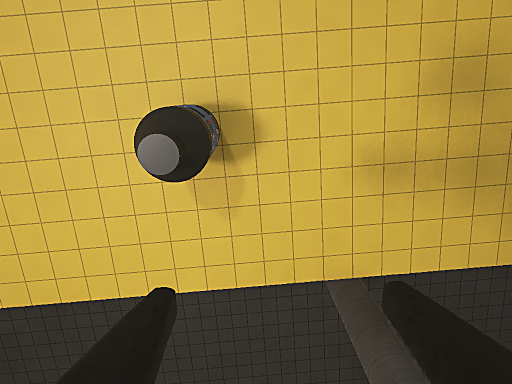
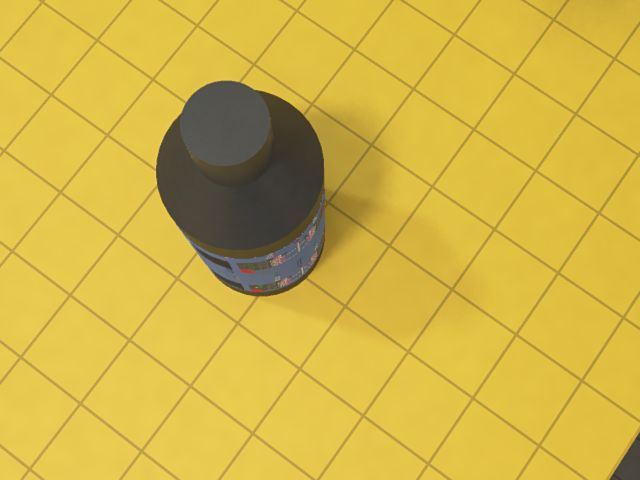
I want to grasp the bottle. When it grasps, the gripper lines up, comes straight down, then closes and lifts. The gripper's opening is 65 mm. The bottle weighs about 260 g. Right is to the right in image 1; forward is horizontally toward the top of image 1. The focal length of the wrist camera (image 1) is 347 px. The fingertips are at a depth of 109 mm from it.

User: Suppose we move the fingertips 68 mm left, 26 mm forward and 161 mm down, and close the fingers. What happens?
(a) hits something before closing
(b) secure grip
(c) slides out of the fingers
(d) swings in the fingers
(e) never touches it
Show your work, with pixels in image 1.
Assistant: Open fingertips: (122, 148) and (210, 147)
Their height above the table: 132 mm
Way in: clear.
The fingers overlap it by 24 mm from their tips.
Width at the pads: 27 mm
Once gripped, the pads press on it head-on.
Weight: about 260 g
Center of mass: (182, 139), 1 mm horizontally from the middle of where it's gripped
The pads can hold that.
Answer: b

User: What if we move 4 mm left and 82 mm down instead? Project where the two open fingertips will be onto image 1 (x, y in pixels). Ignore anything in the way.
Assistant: (198, 216) and (318, 213)
